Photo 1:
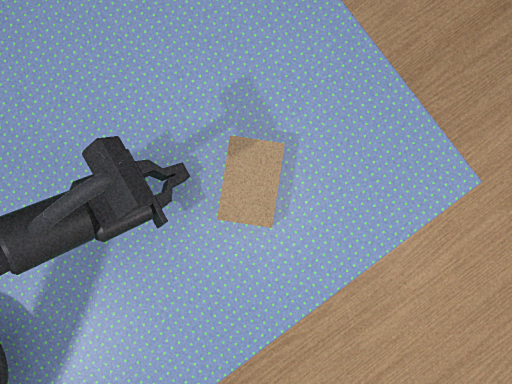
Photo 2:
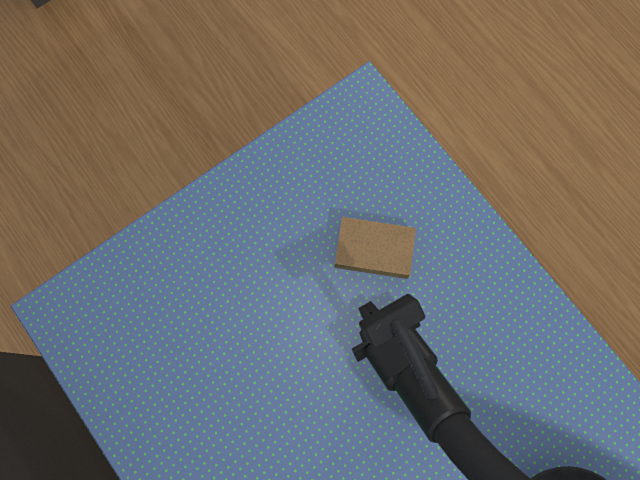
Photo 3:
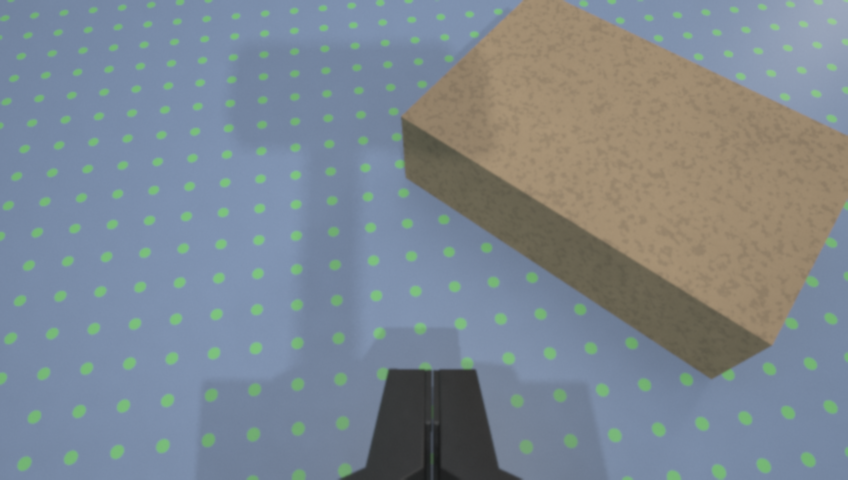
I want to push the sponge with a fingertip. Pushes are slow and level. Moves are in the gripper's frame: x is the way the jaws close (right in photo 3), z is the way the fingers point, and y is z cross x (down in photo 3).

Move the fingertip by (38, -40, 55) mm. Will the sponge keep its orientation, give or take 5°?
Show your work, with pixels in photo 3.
The push goes from (432, 400) to (570, 148).
In photo 3, it goes mostly up.
The center of mass is at (615, 164). Projected to the push's height, it's at (613, 168).
The push's line passes left of the center of mass.
Pushing up, left of the center of mass, turns it clockwise.
Answer: No
